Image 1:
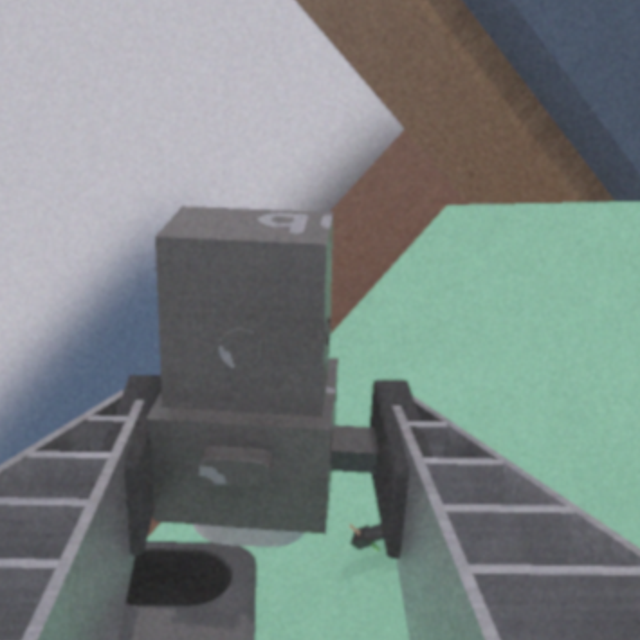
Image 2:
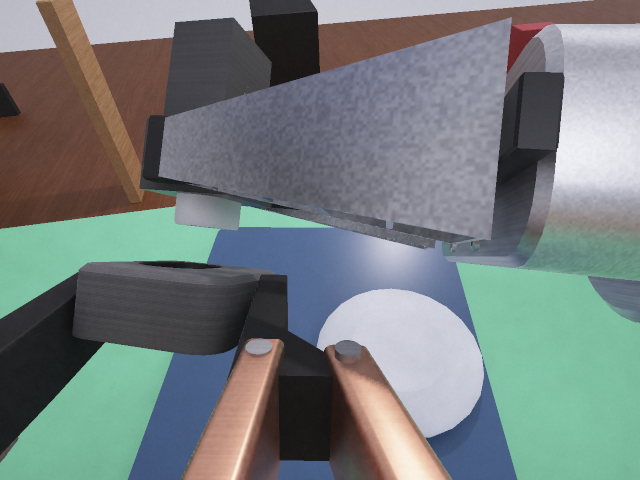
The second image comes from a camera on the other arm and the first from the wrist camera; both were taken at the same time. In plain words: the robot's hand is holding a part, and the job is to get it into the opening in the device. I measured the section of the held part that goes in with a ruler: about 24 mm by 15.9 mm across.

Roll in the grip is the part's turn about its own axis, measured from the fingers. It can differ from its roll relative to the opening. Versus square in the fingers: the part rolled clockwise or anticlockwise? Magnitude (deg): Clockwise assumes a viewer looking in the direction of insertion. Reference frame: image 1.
Clockwise, 6 deg
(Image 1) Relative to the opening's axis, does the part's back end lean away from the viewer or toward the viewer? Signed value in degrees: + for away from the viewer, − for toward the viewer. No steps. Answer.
-1
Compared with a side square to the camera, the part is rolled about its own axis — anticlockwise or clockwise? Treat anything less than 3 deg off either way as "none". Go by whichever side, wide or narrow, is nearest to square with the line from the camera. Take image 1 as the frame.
Clockwise
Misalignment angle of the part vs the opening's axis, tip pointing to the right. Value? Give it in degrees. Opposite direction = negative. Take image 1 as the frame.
1
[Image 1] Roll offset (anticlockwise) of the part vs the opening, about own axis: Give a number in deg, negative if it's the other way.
-6
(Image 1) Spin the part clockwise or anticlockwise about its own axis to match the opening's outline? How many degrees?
Anticlockwise, 6 deg
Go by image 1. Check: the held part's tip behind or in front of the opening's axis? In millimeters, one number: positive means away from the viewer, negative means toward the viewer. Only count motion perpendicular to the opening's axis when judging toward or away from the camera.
0.9
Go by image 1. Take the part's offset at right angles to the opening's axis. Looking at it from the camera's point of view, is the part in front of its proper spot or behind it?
behind
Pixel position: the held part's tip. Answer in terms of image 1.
[251, 522]
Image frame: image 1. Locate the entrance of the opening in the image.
[167, 576]
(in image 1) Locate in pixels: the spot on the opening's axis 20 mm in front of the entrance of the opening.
[163, 492]
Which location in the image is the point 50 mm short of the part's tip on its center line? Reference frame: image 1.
[249, 284]
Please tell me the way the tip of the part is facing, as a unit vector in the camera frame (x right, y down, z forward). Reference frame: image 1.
[-0.02, 0.89, 0.45]
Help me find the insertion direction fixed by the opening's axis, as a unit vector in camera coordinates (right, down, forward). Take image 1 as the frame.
[-0.03, 0.90, 0.44]
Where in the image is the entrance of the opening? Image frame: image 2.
[183, 264]
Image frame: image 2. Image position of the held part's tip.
[207, 227]
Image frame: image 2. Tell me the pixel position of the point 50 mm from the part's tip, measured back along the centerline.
[223, 75]
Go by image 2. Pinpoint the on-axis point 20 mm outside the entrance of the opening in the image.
[190, 194]
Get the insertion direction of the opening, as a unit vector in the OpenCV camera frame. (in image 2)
[-0.09, 1.00, -0.02]
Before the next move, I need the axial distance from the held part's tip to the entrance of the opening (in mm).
11.7 mm
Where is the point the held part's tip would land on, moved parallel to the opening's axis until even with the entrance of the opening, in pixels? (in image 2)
[204, 263]
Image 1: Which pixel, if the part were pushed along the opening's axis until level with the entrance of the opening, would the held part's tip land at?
[250, 570]
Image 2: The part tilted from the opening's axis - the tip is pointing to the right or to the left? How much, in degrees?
0 deg
